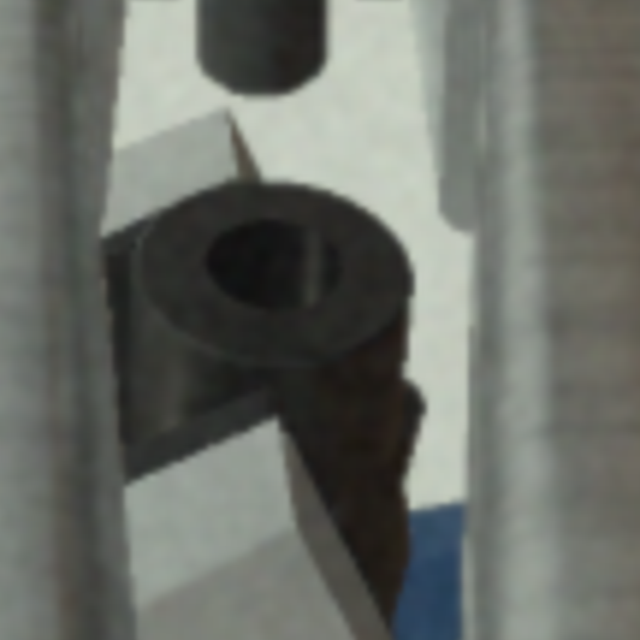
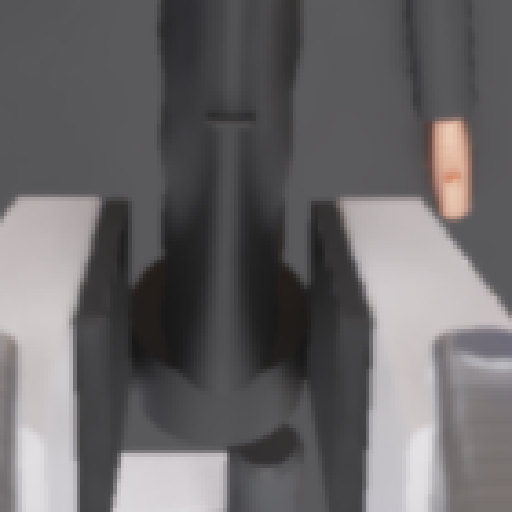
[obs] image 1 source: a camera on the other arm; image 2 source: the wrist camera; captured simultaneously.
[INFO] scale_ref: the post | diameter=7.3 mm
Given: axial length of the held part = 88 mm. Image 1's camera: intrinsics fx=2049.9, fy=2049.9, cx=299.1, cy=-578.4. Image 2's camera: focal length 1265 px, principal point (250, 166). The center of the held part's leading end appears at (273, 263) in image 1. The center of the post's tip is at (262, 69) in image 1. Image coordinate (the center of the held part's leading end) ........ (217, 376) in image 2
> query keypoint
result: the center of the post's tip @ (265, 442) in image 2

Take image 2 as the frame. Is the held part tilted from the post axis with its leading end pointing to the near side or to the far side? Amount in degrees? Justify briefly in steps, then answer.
If it were straight, the held part would be seen about 41° from end-on
It's seen about 38° from end-on
Its rear end leans 41 - 38 = 3° to the near side, so its leading end points to the far side
Final answer: 3° to the far side
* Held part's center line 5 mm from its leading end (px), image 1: (268, 341)
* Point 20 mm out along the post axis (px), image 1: (261, 374)
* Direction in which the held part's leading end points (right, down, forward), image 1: [0.07, -0.96, -0.26]
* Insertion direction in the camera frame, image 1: [0.01, -0.97, -0.26]
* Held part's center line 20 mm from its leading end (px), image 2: (223, 216)
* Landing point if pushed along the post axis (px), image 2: (216, 441)
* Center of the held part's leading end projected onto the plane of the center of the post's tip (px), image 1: (274, 117)
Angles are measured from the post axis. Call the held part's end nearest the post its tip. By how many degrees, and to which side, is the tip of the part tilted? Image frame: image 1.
3° to the right
